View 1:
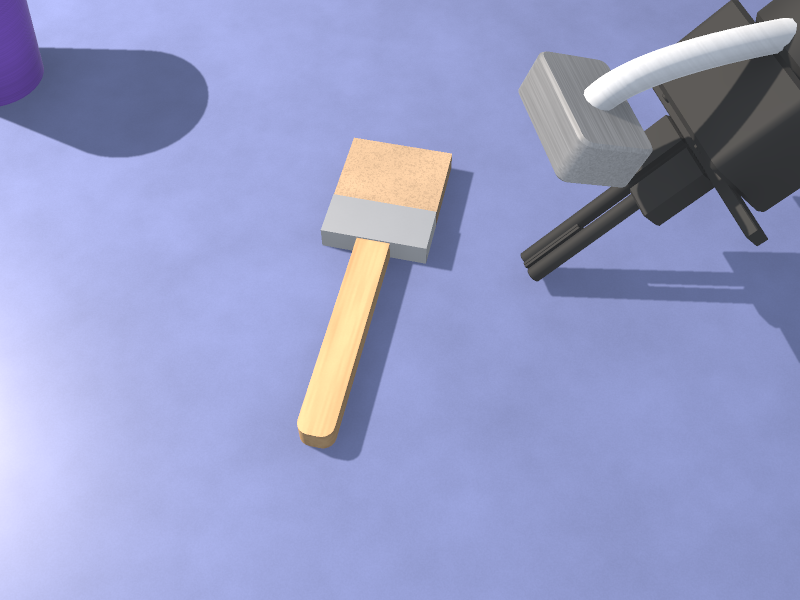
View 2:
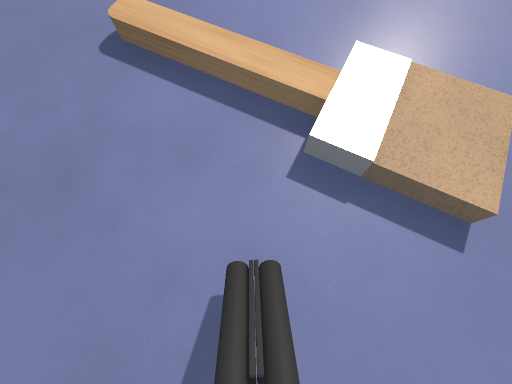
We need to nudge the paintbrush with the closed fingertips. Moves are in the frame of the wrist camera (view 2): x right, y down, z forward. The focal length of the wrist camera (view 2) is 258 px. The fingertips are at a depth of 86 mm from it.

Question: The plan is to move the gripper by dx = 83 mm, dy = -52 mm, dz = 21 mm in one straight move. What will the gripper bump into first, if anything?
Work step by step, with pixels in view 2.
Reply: Path of the gripper's tip: (253, 269) to (454, 128)
Height above the table: 8 mm to 8 mm
After 56 mm, a finger hits the paintbrush at (399, 174).
Answer: The paintbrush
